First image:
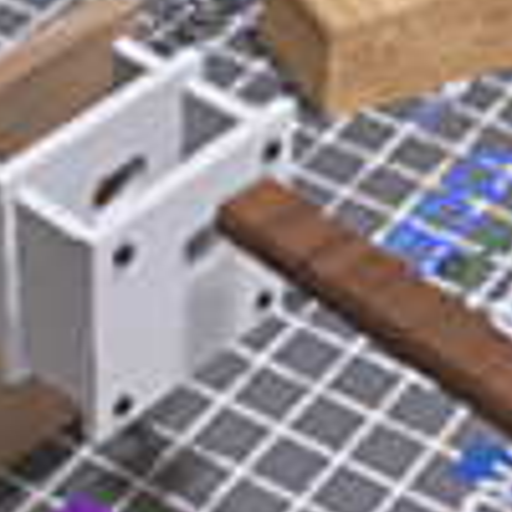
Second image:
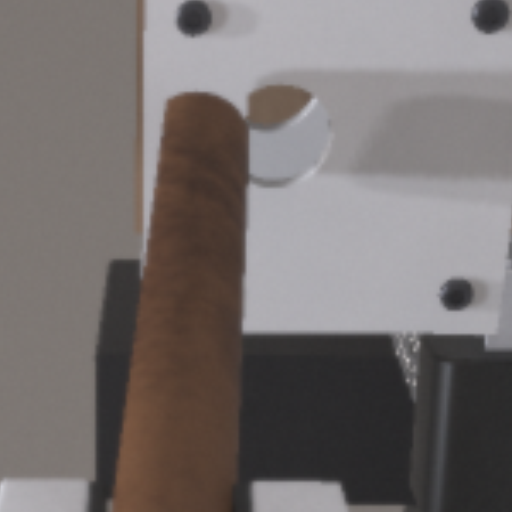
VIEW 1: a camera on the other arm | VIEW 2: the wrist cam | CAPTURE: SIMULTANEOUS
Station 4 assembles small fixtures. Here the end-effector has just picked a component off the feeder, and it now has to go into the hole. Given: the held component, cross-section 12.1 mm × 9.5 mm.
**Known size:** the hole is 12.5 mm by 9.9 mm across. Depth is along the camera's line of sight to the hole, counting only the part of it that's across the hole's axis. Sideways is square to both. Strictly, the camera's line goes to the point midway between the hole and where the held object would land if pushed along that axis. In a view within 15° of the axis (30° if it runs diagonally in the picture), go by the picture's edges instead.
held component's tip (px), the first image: [241, 203]
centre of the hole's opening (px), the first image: [208, 239]
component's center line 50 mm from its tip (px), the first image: [483, 367]
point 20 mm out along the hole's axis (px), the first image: [306, 299]
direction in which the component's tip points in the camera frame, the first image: [-0.59, -0.37, 0.72]
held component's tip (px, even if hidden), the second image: [196, 139]
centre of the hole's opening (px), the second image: [277, 137]
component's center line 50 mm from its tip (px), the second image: [172, 386]
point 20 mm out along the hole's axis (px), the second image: [285, 203]
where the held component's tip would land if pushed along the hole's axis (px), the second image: [196, 124]
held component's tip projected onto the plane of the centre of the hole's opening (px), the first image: [216, 188]
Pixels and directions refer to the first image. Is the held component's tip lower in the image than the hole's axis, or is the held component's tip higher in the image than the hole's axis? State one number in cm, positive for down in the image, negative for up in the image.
-0.73
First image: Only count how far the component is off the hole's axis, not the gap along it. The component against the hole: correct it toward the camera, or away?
away
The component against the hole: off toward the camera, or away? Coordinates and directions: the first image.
toward the camera
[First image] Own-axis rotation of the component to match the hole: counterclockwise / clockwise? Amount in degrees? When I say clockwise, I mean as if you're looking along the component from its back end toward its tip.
0°
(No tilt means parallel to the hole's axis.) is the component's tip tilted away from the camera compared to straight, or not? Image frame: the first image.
yes
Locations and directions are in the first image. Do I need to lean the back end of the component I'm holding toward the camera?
No.
